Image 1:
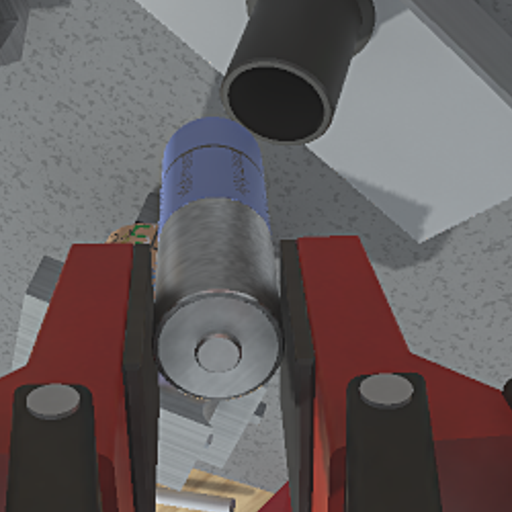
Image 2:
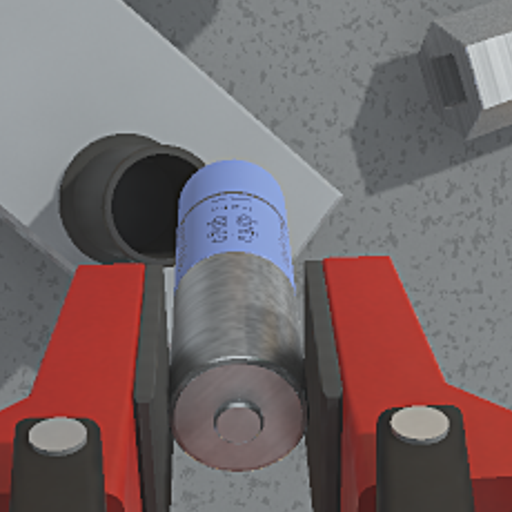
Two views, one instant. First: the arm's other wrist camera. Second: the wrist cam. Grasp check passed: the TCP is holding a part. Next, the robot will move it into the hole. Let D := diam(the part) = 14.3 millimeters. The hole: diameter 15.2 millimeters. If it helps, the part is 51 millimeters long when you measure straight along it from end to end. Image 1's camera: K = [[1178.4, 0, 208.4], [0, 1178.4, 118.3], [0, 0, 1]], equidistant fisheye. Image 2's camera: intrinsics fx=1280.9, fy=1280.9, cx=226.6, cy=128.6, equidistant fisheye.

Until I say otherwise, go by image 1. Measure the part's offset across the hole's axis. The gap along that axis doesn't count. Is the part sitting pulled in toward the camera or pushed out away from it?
Pushed out away from the camera, 1.7 mm.

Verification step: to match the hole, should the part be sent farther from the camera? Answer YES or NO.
NO

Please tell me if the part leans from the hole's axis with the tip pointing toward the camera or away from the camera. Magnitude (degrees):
27 deg away

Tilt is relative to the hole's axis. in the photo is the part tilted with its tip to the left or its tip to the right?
left

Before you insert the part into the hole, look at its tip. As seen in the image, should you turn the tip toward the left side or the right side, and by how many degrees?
The right side, 10 degrees

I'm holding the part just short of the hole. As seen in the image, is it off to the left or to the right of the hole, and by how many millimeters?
To the left, 5.7 mm

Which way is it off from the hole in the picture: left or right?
Left
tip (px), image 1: x=212, y=161
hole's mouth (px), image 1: x=275, y=104
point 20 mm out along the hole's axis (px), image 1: x=240, y=198
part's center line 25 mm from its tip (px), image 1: x=214, y=241
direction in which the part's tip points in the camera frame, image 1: [-0.01, -0.37, 0.93]
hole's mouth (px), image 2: x=162, y=206
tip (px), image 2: x=231, y=207
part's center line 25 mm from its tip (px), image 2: x=234, y=297
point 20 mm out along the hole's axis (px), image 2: x=202, y=212
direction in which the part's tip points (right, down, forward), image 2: [-0.01, -0.37, 0.93]
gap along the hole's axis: 1.39 cm
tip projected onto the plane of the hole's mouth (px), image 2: x=202, y=203
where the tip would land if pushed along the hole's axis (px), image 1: x=238, y=98
